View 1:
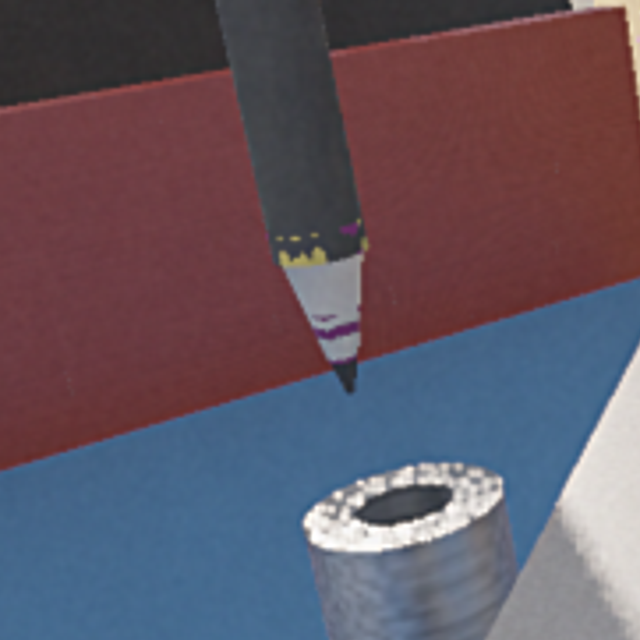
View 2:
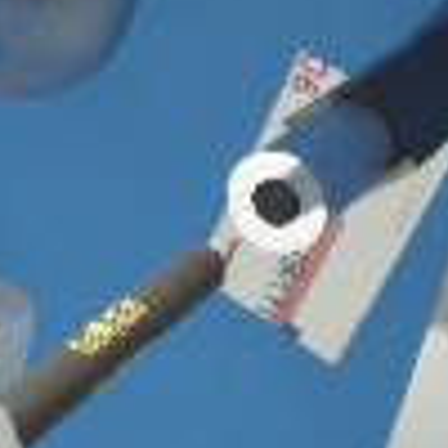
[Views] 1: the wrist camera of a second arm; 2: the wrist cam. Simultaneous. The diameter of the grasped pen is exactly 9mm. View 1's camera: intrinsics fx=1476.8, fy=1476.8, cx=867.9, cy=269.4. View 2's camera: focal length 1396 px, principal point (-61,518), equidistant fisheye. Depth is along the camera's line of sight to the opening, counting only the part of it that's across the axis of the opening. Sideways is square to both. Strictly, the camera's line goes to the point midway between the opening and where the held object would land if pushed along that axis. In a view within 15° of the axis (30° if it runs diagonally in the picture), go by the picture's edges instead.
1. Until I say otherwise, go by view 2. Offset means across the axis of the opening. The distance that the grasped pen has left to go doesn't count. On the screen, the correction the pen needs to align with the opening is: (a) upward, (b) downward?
(a) upward
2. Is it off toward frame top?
No
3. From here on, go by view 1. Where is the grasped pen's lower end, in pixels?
(350,393)
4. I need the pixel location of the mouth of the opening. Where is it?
(404,504)
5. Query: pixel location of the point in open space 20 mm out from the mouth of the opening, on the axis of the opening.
(368,329)
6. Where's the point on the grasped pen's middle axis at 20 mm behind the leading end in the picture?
(310,203)
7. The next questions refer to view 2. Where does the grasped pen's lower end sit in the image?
(236,241)
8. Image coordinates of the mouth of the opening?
(275,202)
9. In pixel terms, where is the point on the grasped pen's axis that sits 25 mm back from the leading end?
(180,286)
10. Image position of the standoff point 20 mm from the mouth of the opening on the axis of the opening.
(235,234)
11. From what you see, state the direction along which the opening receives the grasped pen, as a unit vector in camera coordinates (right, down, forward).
[0.56, -0.47, 0.68]
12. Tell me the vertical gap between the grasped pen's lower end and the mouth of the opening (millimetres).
15
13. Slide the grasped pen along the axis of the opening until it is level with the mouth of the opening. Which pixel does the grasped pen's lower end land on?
(265,218)
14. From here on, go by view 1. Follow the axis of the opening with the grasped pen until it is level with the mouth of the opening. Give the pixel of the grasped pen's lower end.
(378,522)
